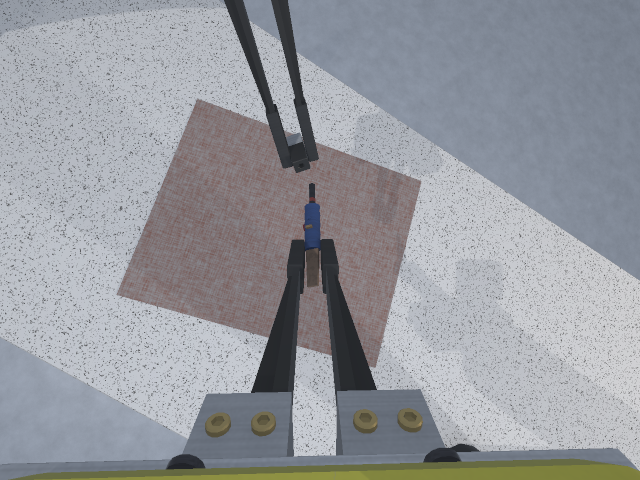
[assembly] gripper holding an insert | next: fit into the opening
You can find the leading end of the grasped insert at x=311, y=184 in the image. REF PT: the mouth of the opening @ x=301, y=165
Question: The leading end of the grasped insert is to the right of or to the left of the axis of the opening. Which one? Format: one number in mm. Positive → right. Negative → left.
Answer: 3.0

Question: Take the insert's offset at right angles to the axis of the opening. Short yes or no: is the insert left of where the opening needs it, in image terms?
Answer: No

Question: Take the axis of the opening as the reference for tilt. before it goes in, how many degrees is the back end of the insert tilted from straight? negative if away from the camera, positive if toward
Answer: -8°

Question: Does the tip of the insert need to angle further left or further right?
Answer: Further left

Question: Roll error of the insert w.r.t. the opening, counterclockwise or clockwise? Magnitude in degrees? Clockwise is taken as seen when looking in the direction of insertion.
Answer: Unclear from this view: somewhere between 24 deg clockwise and 24 deg counterclockwise. I'd look again from closer, or from another side.

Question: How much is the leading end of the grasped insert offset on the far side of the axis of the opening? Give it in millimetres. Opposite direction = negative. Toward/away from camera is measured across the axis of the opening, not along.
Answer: -0.9

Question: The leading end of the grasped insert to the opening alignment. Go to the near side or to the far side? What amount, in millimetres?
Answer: Far side, 0.9 mm

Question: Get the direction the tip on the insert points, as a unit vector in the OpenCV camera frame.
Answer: [-0.02, -0.89, 0.45]

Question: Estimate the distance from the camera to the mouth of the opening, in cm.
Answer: 20.5 cm

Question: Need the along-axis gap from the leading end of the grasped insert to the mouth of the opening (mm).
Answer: 18.6 mm

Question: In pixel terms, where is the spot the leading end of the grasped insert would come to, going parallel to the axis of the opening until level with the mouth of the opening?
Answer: x=306, y=163
